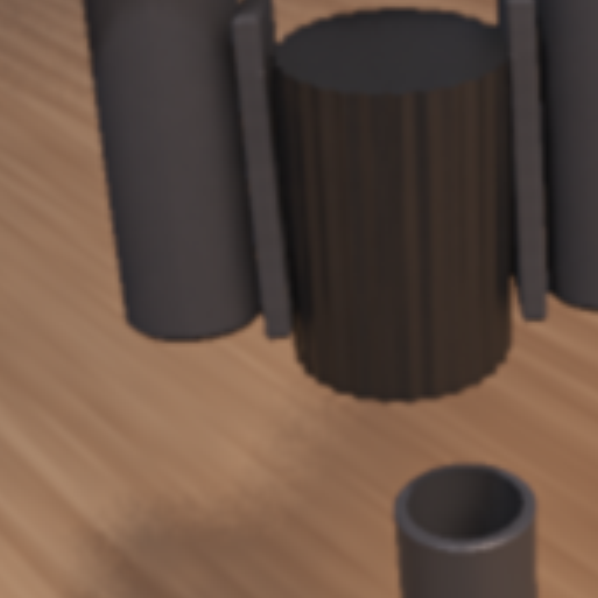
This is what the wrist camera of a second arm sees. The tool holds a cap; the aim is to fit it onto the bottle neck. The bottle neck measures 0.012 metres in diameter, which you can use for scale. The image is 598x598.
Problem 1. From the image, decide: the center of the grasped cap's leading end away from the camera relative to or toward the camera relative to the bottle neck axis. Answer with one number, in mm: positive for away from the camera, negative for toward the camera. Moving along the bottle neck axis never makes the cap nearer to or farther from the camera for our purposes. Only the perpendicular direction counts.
8.2

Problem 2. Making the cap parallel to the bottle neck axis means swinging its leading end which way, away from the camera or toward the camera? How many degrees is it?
0°

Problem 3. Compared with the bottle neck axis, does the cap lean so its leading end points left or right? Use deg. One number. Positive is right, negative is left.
-1

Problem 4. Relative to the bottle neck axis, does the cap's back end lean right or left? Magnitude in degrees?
Right, 1°
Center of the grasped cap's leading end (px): (402, 342)
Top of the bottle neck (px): (465, 503)
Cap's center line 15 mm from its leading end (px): (396, 182)
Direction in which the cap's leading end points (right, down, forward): [0.02, 0.86, 0.51]
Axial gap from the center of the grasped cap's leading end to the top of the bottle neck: 11.1 mm
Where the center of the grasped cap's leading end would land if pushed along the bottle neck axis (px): (409, 449)
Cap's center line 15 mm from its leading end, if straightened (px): (391, 181)
